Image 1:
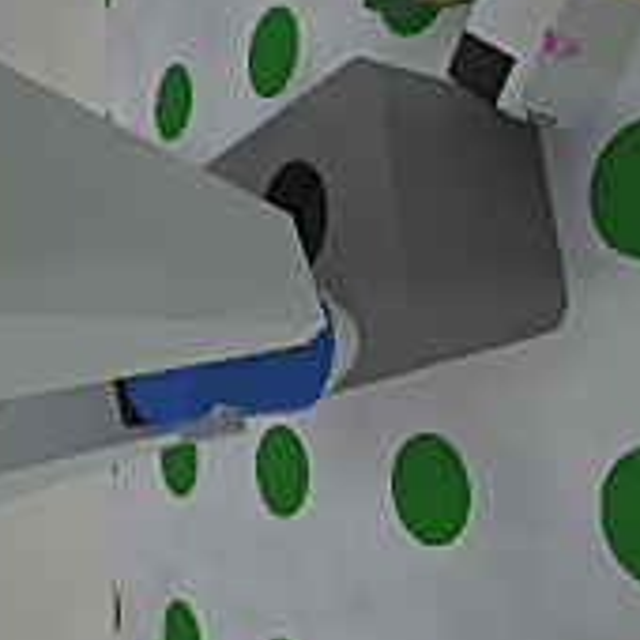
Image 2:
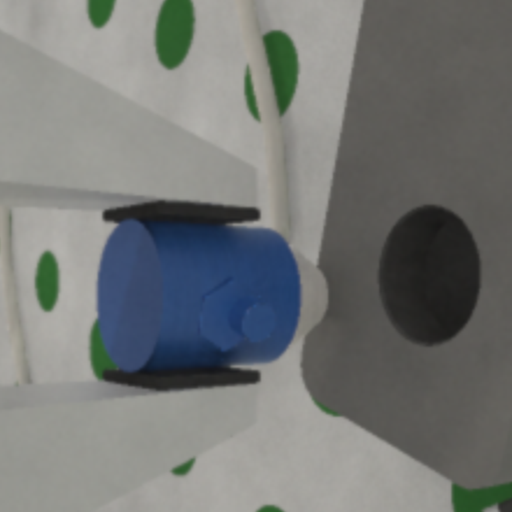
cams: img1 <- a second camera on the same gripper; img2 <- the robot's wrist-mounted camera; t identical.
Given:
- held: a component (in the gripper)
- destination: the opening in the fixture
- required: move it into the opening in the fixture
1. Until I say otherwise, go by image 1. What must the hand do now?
Shift the component 20.1 mm up in the image and 16.7 mm farther from the camera. Then guide it straight in.
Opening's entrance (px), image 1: (292, 219)
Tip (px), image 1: (338, 341)
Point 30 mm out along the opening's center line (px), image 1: (133, 201)
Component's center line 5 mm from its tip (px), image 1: (313, 341)
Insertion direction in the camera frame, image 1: [0.76, 0.01, 0.65]
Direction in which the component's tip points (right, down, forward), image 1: [0.75, -0.02, 0.66]
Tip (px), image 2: (309, 295)
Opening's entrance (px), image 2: (426, 275)
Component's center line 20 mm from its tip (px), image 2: (204, 295)
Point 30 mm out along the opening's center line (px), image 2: (257, 272)
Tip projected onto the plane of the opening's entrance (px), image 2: (315, 295)
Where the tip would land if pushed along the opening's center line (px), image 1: (344, 341)
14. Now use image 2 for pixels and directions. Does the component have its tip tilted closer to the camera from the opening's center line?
Yes
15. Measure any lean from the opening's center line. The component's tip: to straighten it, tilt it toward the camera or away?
Away, by 2°.
